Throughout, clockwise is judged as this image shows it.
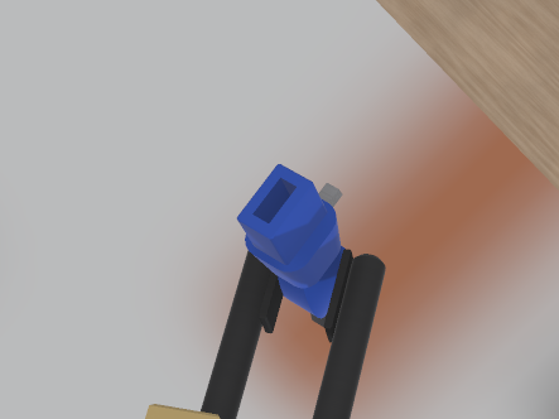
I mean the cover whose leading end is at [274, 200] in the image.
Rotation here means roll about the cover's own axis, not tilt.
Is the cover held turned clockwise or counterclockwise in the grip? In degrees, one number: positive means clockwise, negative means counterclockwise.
24
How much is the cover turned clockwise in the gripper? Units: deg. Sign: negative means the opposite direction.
24
